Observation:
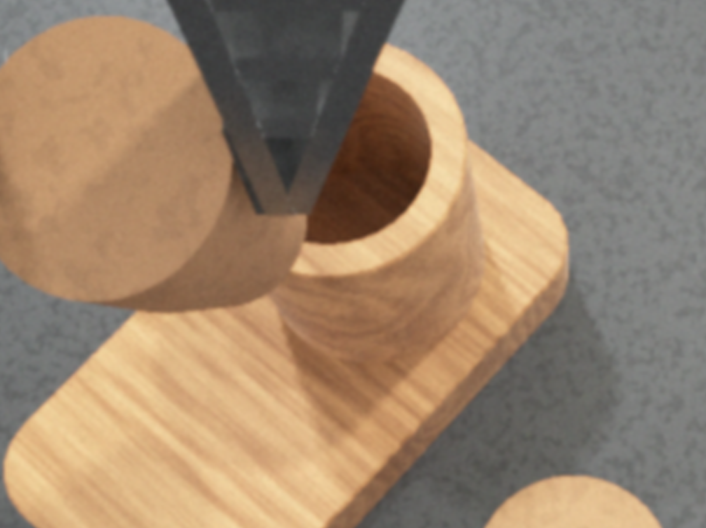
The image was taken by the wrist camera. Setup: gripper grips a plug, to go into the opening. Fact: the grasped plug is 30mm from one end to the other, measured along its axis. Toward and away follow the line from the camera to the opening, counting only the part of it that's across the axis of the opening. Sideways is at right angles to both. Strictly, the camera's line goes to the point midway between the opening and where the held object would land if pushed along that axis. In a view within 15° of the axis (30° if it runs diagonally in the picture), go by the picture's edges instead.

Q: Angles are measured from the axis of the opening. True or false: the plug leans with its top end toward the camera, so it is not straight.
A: True

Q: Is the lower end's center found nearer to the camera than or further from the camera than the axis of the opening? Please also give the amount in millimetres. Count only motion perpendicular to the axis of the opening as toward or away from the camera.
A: 9.0 mm nearer

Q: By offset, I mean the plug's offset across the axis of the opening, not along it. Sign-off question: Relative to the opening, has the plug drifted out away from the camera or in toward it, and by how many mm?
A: In toward the camera, 9.0 mm

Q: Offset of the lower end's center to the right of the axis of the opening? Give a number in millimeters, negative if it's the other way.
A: -16.0

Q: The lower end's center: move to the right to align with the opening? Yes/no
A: yes

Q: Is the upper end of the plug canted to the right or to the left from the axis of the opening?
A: left

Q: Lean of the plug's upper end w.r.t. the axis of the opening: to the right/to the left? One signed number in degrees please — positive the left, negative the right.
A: 12

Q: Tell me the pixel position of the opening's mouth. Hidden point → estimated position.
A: (333, 153)

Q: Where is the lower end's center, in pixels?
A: (226, 224)

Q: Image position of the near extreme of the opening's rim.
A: (376, 233)

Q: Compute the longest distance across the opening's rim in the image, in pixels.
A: 198

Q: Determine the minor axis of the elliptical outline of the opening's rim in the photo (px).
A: 176

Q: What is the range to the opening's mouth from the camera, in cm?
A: 15.8 cm

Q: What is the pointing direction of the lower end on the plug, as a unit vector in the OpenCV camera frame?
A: [0.16, 0.03, 0.99]

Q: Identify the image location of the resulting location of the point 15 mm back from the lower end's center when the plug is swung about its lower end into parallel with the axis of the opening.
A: (185, 163)

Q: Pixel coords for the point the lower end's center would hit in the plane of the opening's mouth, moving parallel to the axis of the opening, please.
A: (251, 263)
